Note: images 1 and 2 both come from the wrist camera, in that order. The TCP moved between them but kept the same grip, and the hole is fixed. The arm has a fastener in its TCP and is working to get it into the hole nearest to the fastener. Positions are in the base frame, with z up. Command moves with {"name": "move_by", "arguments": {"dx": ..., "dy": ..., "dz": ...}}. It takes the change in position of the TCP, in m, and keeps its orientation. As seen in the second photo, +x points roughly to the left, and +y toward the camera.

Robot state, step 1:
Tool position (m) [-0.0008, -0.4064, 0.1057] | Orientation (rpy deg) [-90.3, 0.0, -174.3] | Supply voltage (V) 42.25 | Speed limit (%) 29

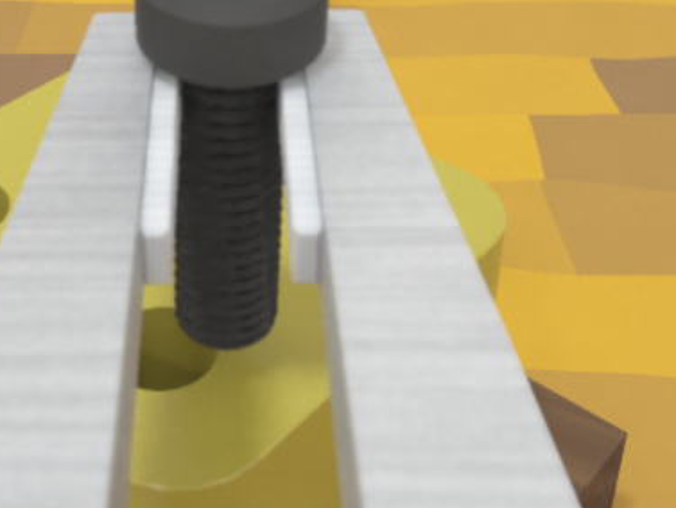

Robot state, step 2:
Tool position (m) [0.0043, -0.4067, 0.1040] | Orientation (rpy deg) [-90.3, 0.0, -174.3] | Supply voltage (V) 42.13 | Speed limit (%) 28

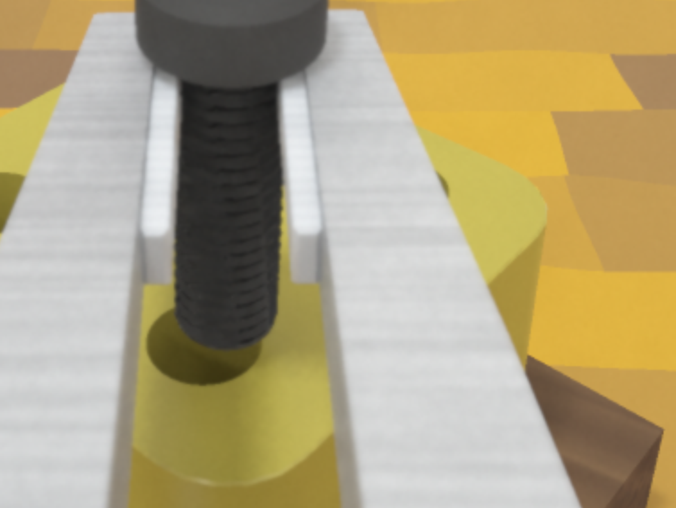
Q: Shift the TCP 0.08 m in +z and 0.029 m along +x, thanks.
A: {"name": "move_by", "arguments": {"dx": 0.0290, "dy": 0.0000, "dz": 0.0800}}
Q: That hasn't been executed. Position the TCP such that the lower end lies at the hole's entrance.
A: {"name": "move_by", "arguments": {"dx": 0.0026, "dy": 0.0005, "dz": -0.0040}}
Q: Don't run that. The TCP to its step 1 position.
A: {"name": "move_by", "arguments": {"dx": -0.0051, "dy": 0.0003, "dz": 0.0017}}
